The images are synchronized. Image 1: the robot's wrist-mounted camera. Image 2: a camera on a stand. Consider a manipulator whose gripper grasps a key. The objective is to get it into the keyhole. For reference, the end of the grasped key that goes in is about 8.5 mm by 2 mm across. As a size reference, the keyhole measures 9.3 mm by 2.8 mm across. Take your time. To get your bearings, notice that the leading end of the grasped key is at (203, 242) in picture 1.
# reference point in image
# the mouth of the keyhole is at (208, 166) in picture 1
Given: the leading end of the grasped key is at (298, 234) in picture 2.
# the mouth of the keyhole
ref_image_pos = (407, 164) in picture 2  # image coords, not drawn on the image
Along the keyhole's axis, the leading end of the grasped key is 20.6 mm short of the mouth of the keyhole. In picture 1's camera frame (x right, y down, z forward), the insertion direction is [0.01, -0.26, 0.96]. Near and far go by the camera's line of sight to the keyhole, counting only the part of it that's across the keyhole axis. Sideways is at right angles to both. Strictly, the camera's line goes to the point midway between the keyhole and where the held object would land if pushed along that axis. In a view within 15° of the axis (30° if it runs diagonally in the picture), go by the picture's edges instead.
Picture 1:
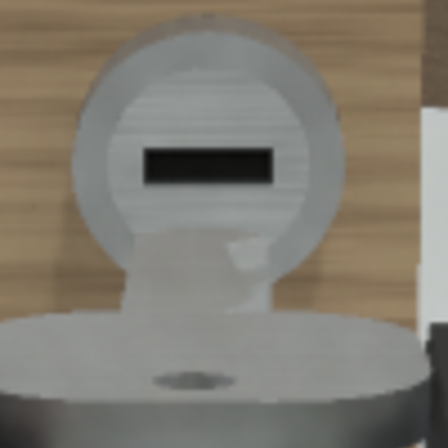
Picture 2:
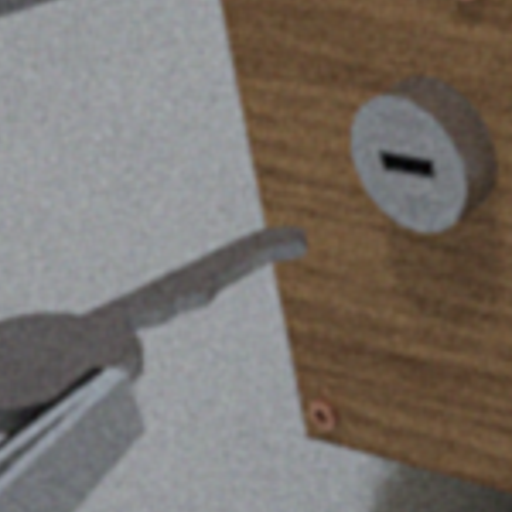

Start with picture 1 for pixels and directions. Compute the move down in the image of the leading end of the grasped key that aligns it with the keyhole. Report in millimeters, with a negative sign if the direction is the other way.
0.0

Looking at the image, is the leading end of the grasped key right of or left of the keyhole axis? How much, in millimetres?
left, 0.3 mm

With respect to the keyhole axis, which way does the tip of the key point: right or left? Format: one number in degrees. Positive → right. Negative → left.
0

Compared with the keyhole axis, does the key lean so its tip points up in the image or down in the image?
down

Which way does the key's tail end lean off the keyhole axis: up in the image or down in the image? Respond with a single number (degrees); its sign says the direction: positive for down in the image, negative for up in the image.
-6
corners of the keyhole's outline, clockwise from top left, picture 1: (143, 148), (273, 147), (273, 184), (143, 185)
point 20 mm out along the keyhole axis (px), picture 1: (208, 240)
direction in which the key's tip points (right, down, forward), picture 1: [0.01, -0.16, 0.99]
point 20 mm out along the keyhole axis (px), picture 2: (303, 233)
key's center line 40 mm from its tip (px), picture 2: (50, 358)
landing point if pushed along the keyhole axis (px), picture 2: (405, 164)
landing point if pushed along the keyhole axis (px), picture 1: (204, 166)

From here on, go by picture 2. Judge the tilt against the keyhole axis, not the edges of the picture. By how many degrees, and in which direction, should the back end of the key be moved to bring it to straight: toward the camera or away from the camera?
3°, away from the camera
